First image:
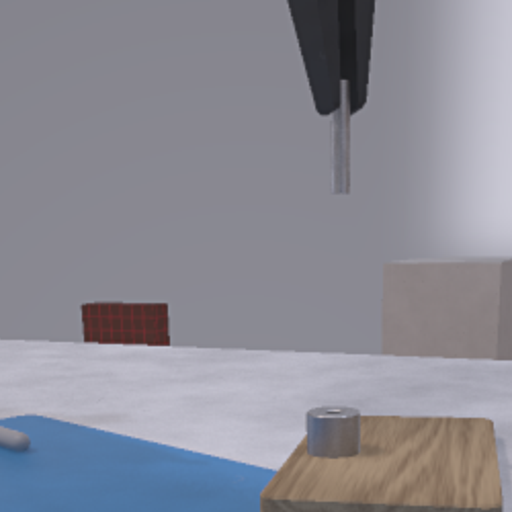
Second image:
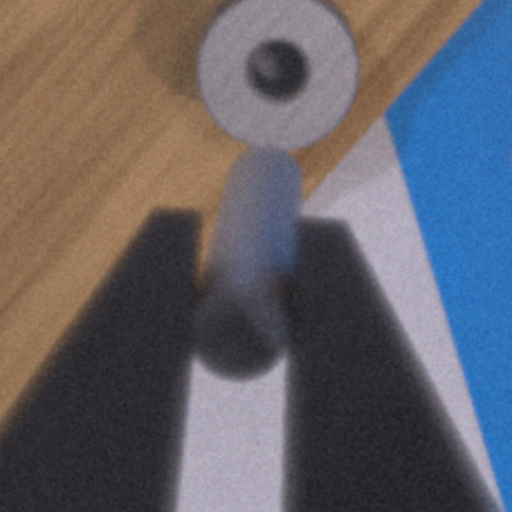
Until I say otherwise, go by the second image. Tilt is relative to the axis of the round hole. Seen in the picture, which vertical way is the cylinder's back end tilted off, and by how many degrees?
Down, 3°
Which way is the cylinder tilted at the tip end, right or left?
Right
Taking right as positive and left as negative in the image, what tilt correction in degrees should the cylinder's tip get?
-2°
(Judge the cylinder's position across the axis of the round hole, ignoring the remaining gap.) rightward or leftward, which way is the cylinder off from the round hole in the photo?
leftward
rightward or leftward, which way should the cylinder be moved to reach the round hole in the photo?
rightward
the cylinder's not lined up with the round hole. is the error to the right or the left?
to the left
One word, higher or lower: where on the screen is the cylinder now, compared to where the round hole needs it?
higher
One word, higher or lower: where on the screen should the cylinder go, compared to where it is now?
lower
